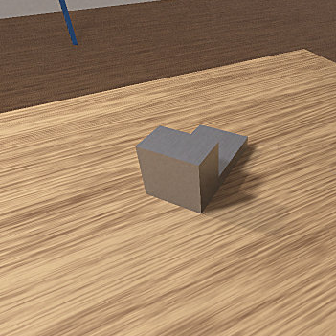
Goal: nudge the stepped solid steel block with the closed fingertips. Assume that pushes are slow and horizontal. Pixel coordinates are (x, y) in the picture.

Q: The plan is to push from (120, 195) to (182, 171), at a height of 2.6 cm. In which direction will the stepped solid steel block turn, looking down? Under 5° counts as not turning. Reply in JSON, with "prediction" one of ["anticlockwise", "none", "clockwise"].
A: {"prediction": "anticlockwise"}
